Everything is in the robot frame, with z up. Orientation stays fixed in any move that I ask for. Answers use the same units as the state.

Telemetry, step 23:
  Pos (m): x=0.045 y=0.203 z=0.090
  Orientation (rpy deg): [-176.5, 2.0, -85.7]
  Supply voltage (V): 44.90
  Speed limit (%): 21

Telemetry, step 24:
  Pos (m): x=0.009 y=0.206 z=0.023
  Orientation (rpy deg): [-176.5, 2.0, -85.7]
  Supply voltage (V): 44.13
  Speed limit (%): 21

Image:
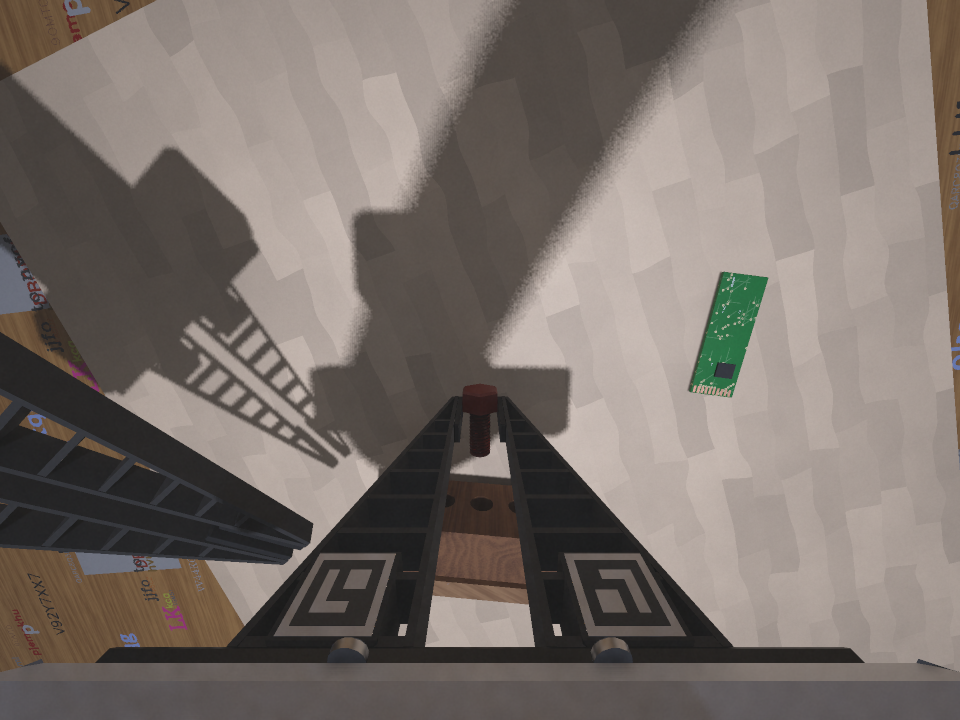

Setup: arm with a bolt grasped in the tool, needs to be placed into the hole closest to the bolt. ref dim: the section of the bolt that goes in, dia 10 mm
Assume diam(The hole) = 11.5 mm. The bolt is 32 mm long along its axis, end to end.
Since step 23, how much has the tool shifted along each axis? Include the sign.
x=-0.036 y=0.003 z=-0.067
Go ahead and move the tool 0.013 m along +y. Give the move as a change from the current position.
x=0.000 y=0.013 z=0.000
